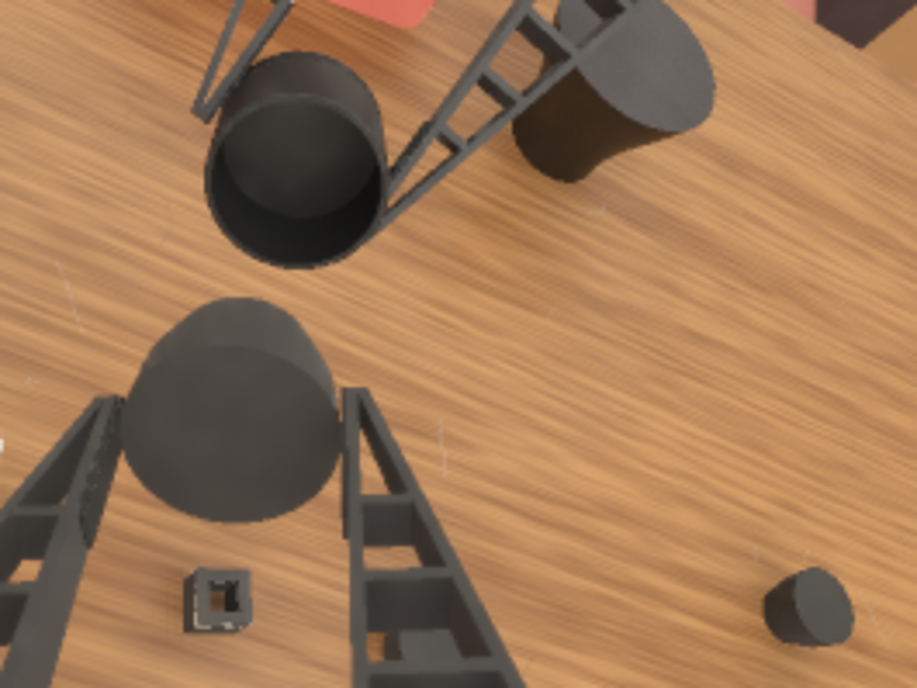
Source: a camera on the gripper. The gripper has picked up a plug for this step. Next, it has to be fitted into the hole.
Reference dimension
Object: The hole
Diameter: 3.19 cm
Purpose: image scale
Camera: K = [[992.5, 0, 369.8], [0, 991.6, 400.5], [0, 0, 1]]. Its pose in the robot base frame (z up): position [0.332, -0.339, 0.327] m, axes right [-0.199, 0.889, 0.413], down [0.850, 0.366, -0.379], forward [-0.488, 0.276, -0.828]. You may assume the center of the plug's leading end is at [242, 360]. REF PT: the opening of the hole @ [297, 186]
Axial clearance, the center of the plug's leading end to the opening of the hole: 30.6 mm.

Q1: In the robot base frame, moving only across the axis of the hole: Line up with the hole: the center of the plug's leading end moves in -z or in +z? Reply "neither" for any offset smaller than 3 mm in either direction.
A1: +z
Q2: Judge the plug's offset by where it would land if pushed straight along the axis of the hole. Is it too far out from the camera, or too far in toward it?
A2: Too far out from the camera, 20.2 mm.
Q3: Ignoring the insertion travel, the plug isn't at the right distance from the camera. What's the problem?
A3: It's too far from the camera.
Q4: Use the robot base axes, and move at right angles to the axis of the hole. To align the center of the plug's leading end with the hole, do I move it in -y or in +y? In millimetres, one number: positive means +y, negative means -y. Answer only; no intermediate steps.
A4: -0.6
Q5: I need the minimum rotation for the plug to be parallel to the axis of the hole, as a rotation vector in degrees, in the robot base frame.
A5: [0, 0, 0]
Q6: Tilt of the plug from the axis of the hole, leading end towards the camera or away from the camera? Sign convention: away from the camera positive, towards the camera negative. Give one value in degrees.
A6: 0
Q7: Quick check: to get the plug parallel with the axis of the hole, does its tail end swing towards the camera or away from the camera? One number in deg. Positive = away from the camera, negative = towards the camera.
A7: 0
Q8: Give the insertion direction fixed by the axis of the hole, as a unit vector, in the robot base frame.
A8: [-0.87, 0.00, -0.49]
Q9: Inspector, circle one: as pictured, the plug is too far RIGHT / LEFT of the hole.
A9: Left
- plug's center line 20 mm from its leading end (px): [233, 428]
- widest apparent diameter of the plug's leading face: 144 px
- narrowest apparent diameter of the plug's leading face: 121 px
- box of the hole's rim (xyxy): [210, 101, 382, 264]
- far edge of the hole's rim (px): [287, 263]
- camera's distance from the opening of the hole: 18.9 cm
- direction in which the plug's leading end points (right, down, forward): [-0.03, -0.56, 0.83]
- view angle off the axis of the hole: 22°
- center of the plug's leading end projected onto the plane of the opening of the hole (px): [254, 279]
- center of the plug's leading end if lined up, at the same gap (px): [291, 258]
